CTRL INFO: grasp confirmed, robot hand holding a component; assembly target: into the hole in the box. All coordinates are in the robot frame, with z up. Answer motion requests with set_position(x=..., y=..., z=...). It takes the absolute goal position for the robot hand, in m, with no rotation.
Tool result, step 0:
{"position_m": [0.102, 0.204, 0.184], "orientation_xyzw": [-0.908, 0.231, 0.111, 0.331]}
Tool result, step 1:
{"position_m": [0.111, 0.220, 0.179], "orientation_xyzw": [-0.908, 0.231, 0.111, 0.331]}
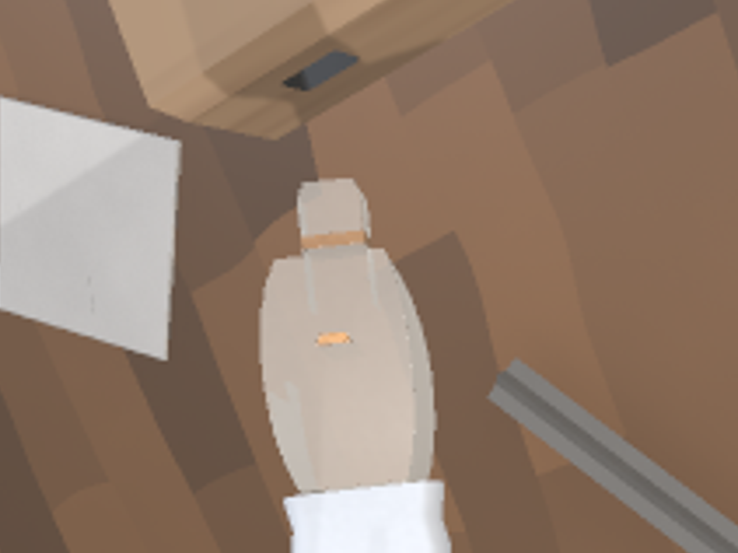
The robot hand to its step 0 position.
set_position(x=0.102, y=0.204, z=0.184)
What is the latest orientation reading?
[-0.908, 0.231, 0.111, 0.331]
